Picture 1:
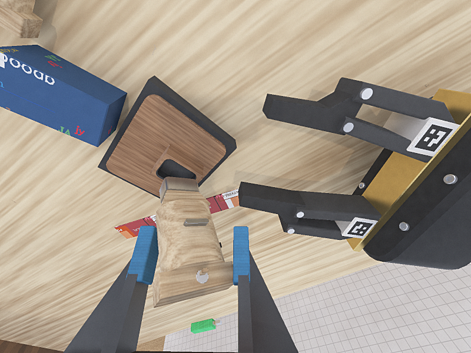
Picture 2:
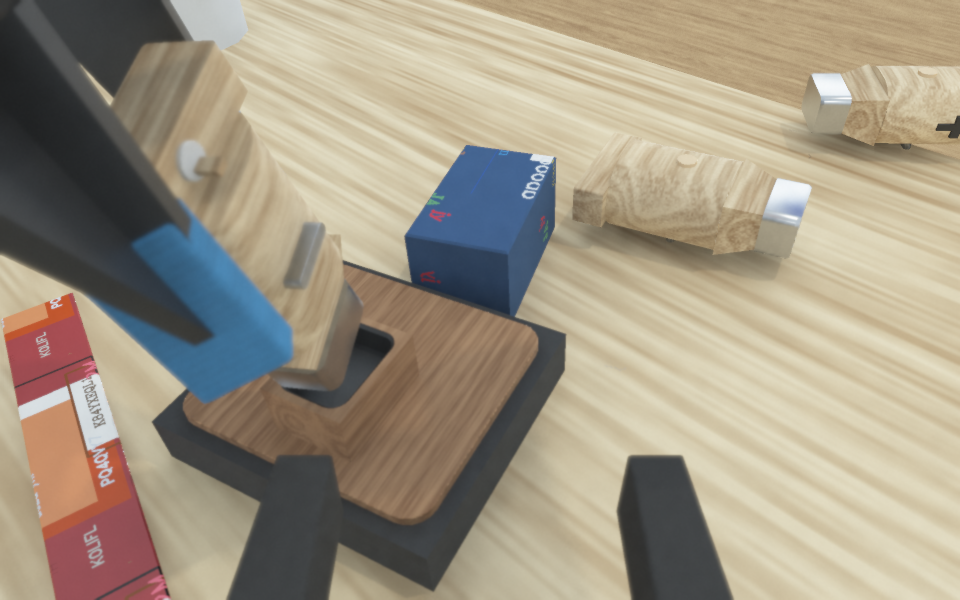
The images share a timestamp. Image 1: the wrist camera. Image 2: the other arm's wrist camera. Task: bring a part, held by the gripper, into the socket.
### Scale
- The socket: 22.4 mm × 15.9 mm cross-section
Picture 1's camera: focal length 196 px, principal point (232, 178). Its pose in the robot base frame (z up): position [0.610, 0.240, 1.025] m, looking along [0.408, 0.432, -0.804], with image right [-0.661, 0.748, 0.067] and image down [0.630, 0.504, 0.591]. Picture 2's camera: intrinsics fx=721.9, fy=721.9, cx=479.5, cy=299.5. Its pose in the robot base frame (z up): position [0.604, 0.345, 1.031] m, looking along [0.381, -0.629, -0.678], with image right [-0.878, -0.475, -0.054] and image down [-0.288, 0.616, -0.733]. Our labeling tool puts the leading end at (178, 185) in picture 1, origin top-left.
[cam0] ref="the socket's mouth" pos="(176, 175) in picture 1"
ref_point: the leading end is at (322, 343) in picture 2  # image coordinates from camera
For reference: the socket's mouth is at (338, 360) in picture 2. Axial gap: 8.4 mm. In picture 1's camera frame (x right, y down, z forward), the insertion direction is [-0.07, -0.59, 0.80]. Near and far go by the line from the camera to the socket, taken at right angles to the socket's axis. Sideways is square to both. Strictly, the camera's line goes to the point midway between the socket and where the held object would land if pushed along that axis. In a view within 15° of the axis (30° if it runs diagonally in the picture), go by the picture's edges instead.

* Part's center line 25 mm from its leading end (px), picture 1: (184, 218)
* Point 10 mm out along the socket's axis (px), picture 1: (173, 184)
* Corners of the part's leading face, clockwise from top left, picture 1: (165, 176), (197, 179), (189, 193), (159, 191)
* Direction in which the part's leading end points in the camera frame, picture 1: [-0.31, -0.73, 0.60]
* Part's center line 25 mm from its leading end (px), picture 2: (266, 283)
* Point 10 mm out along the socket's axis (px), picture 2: (329, 328)
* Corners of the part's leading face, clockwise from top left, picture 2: (306, 298), (365, 302), (340, 391), (277, 385)
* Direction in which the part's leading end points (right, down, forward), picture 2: [0.22, 0.48, 0.85]
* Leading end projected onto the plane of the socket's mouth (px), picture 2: (330, 369)
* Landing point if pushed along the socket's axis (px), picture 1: (180, 177)
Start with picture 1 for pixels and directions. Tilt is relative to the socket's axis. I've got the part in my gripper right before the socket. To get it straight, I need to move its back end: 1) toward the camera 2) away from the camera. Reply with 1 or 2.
1
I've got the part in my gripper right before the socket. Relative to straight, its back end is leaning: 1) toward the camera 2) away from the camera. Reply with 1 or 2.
2
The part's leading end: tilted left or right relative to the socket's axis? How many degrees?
18° left
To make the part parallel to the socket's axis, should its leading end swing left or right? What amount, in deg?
18° right
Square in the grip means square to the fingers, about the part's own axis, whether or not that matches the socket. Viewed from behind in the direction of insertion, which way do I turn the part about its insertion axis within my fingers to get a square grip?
Anticlockwise
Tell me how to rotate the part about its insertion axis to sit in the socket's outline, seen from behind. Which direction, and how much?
Clockwise, 15 degrees
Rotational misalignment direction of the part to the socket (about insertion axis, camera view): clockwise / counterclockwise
counterclockwise
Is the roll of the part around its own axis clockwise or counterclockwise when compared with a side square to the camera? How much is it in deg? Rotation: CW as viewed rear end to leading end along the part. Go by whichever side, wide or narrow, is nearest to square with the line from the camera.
24° clockwise
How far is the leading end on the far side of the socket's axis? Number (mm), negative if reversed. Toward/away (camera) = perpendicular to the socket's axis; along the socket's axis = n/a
+1
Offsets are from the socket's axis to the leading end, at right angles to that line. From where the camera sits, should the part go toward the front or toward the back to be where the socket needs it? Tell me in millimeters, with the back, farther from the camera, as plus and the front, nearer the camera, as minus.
-1 mm
